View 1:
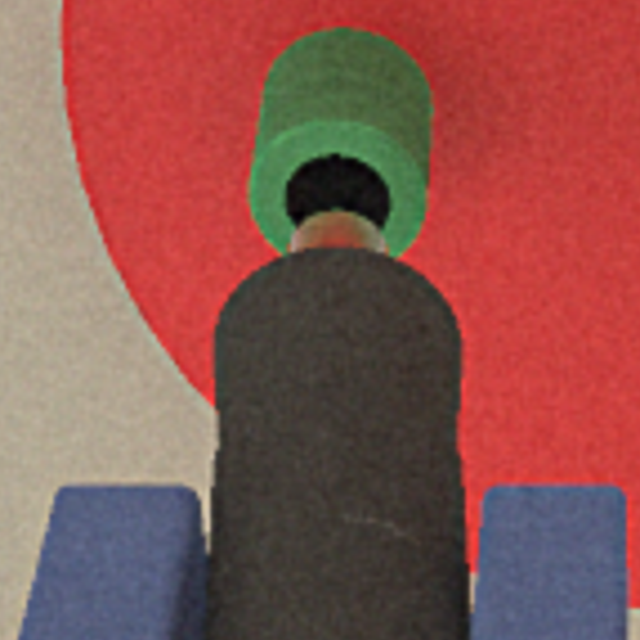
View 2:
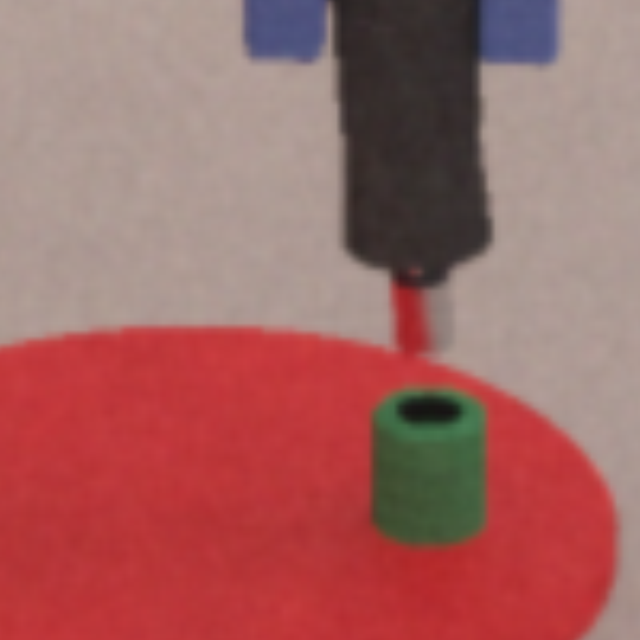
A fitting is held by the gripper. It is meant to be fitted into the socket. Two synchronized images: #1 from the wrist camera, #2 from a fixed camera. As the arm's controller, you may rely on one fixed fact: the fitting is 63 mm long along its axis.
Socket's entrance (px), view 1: x=337, y=201
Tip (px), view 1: x=337, y=250
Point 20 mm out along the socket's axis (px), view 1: x=319, y=374
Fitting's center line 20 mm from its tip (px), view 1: x=338, y=434
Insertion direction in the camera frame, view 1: [-0.04, -0.64, 0.76]
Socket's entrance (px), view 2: x=429, y=410
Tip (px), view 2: x=424, y=342
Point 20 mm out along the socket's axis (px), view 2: x=430, y=232
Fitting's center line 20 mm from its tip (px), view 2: x=413, y=163
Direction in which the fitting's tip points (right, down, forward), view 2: [0.06, 0.85, 0.52]
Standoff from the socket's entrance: 8 mm
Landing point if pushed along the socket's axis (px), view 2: x=424, y=417
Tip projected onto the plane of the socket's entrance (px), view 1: x=345, y=181

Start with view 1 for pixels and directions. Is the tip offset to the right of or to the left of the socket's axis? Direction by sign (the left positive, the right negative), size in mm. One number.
0

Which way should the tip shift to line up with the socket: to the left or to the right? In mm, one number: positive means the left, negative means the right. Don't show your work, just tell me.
0

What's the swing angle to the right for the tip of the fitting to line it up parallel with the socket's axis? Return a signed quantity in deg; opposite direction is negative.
3

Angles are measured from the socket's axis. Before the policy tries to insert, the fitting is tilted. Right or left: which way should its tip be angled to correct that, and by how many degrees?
Right, 3 degrees

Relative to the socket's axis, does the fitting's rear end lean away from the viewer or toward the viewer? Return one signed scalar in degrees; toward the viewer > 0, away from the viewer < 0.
1

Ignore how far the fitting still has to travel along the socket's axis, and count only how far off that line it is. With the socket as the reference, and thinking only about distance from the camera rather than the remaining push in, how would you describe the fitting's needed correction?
Further from the camera

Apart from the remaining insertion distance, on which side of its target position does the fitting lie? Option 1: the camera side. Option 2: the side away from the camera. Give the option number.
1
